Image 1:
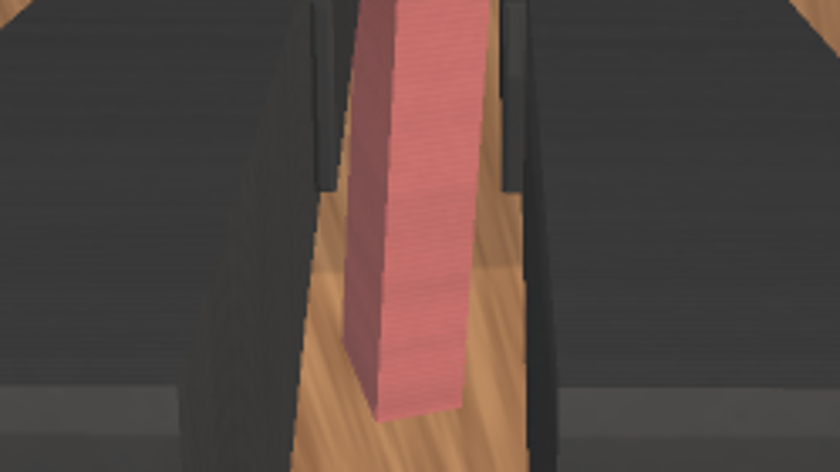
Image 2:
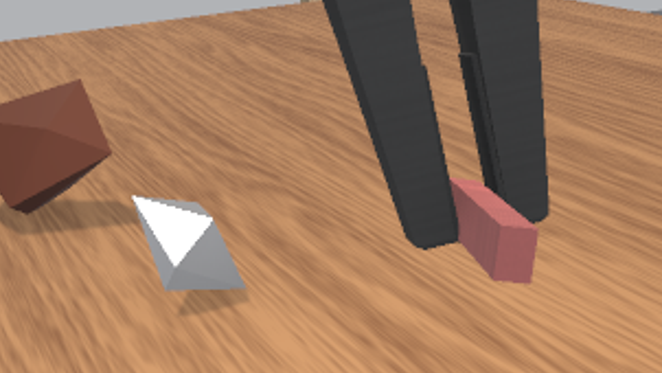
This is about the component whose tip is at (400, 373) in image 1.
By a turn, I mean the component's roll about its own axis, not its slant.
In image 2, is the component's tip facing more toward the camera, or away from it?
Toward

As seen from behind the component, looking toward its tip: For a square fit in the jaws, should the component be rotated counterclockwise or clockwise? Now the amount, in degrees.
19° clockwise

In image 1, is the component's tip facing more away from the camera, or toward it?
Away
